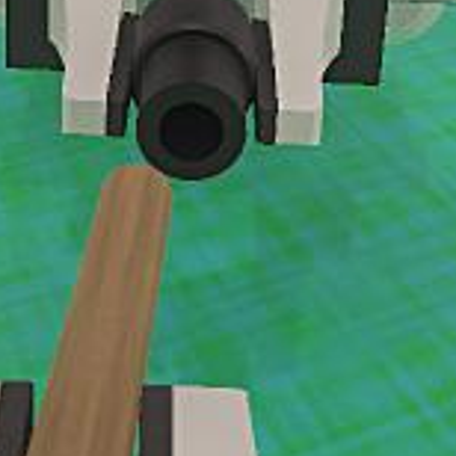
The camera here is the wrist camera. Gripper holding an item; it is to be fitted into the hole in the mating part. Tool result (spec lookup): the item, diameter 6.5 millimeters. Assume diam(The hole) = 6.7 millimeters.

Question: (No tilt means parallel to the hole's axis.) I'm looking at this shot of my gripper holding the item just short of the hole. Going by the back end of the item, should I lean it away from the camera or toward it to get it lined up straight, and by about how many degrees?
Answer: Away from the camera, 2.5°
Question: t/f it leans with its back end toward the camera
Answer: true
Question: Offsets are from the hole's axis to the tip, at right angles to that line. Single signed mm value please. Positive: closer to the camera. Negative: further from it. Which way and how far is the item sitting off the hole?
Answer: 0.9
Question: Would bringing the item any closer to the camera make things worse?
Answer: Yes
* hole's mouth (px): (191, 132)
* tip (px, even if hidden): (137, 192)
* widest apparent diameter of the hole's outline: 66 px
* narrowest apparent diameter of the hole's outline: 59 px
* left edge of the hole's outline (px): (158, 129)
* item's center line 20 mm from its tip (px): (108, 325)
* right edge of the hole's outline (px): (224, 134)
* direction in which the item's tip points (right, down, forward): [0.08, -0.29, 0.96]
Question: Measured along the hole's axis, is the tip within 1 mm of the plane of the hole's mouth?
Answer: no
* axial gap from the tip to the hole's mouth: 13.7 mm
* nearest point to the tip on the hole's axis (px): (188, 204)
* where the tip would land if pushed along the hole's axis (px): (146, 120)
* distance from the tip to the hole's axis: 4.7 mm
